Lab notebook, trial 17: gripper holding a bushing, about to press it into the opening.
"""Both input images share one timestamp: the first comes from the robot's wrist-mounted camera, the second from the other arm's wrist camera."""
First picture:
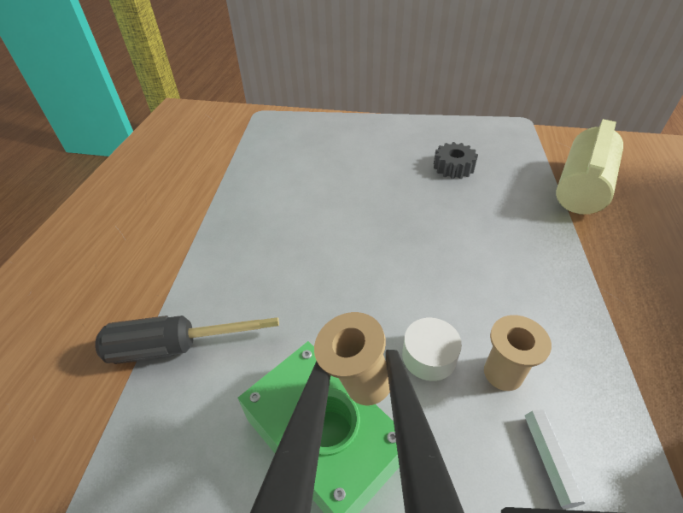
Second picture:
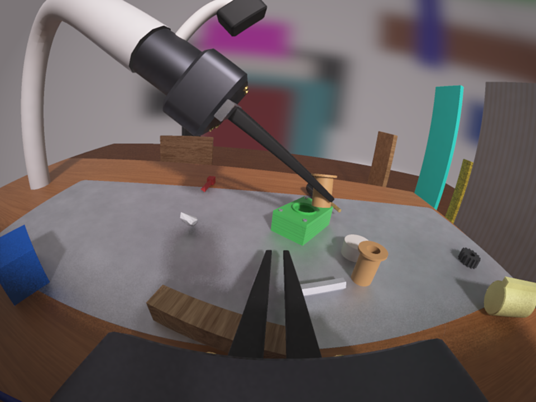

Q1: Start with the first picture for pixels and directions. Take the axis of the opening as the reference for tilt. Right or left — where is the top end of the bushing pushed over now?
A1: It is pushed over to the left.
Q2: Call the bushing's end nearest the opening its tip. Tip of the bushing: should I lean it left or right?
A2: Left.
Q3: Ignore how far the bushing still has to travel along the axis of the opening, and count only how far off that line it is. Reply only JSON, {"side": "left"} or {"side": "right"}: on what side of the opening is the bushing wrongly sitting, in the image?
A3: {"side": "right"}
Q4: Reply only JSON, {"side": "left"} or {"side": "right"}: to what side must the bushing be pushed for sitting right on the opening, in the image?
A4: {"side": "left"}
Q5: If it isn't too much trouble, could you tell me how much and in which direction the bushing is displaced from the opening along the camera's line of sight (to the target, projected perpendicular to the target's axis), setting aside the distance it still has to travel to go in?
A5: 10.0 mm away from the camera
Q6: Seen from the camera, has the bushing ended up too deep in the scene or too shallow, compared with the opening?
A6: Too deep
